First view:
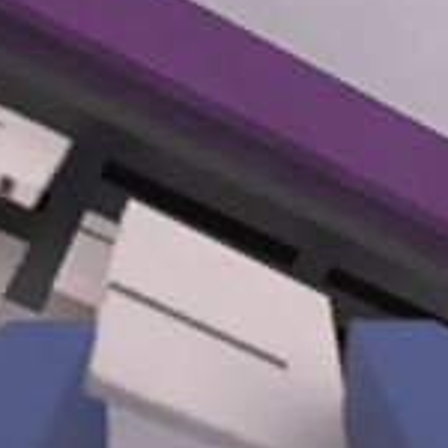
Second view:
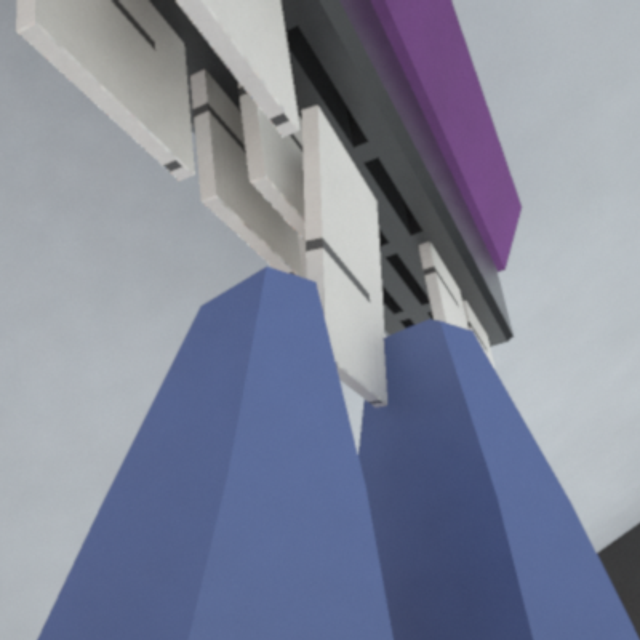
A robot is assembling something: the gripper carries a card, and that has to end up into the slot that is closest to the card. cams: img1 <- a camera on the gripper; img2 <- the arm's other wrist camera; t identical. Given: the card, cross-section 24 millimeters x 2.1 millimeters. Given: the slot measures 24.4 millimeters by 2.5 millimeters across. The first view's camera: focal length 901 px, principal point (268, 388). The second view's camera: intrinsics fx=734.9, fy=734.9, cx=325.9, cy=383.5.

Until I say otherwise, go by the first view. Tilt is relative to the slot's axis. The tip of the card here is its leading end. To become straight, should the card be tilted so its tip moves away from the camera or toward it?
It should be tilted so its tip moves away from the camera.

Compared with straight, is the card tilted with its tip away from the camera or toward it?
It's tilted with its tip toward the camera.

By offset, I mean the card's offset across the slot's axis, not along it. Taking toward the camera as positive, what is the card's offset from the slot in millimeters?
-2.1 mm

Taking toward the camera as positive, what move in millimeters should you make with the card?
2.1 mm

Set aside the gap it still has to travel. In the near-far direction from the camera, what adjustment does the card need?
Move it nearer the camera.

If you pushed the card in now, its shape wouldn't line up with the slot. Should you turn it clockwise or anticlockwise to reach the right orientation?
Turn it anticlockwise.

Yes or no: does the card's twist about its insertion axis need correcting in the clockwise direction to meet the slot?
No

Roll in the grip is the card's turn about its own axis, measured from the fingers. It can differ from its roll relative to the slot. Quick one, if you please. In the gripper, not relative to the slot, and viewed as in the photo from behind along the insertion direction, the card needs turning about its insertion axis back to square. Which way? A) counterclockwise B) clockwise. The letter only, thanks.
A

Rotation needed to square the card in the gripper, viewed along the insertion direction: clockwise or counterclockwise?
Counterclockwise

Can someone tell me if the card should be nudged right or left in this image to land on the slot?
It should be nudged left.
